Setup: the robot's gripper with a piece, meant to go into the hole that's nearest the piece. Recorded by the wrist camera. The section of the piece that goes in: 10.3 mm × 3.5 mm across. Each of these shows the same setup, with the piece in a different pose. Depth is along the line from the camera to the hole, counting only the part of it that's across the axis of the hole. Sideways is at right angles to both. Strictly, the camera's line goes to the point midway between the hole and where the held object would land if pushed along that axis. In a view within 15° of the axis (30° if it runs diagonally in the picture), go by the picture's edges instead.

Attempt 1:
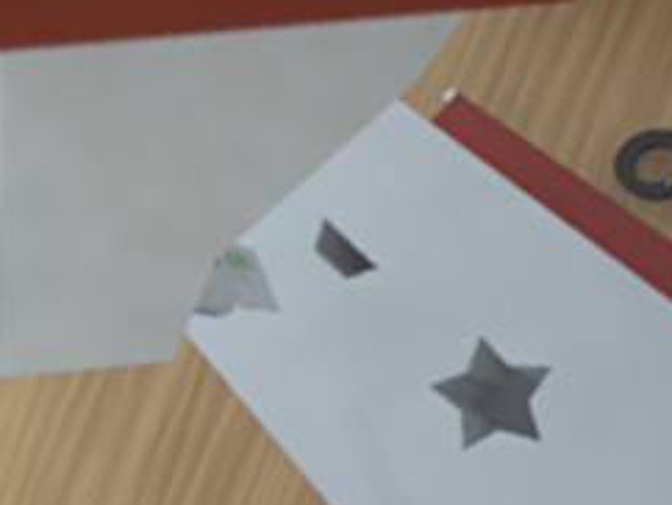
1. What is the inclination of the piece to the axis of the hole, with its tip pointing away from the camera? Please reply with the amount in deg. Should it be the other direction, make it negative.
+6
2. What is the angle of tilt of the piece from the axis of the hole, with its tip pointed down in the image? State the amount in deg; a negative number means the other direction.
-4
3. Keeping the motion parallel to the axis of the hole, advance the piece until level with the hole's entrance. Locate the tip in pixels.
(297, 303)

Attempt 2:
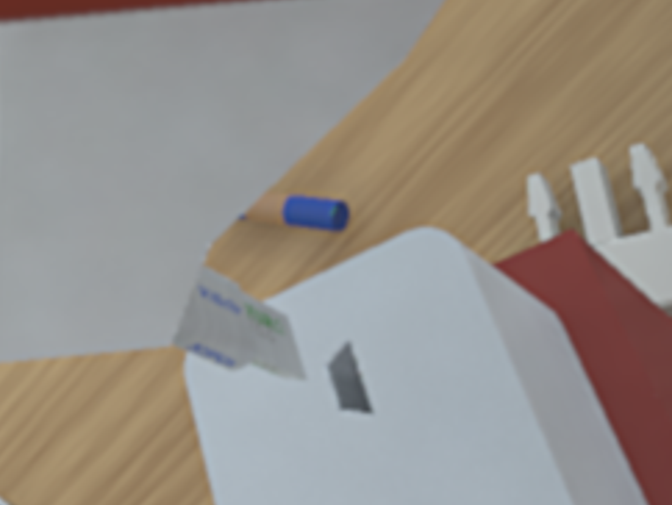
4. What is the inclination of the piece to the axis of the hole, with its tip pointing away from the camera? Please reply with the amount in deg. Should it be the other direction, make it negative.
0
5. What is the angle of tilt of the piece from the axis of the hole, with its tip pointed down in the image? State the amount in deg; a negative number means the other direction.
0
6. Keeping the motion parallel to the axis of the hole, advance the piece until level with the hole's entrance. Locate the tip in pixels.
(346, 381)

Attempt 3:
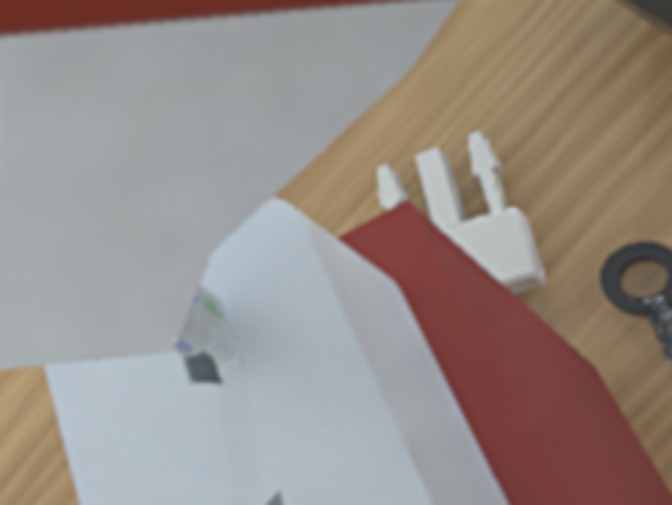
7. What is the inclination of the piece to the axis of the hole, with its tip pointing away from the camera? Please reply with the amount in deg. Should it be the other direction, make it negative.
+8
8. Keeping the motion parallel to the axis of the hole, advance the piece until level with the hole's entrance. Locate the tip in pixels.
(224, 336)

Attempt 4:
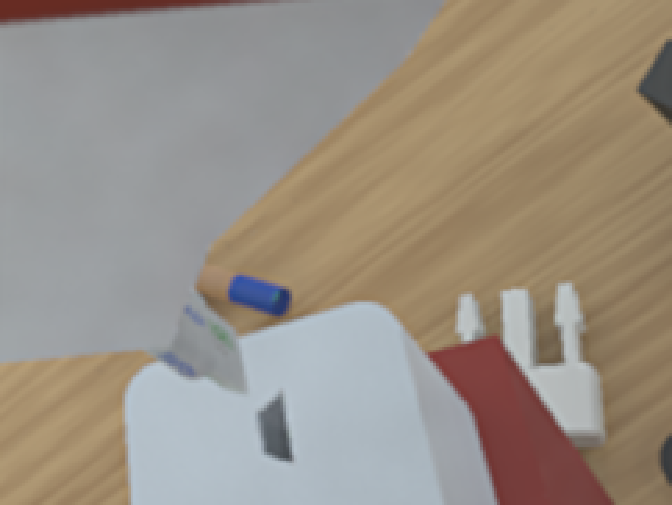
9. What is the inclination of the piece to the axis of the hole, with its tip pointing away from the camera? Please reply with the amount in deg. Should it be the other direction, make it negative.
+7
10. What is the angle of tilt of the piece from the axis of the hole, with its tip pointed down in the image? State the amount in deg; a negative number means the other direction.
-3
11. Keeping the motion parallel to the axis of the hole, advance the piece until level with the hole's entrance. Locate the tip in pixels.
(297, 425)

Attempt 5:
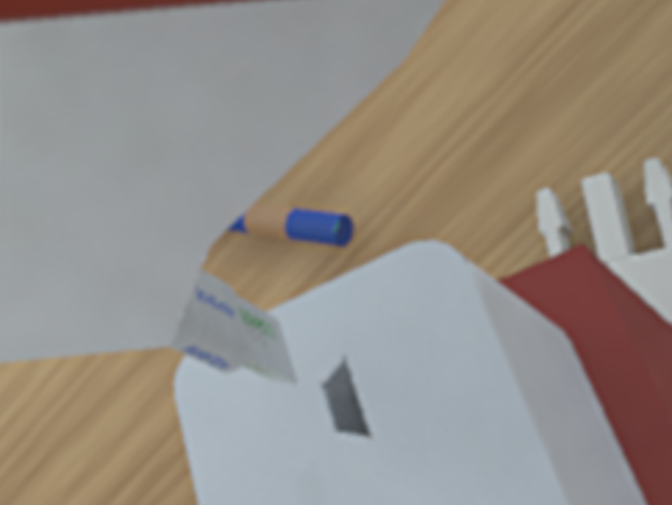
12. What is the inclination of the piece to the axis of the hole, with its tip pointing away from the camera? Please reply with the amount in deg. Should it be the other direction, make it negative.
+2
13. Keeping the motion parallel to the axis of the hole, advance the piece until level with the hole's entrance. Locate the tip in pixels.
(313, 374)
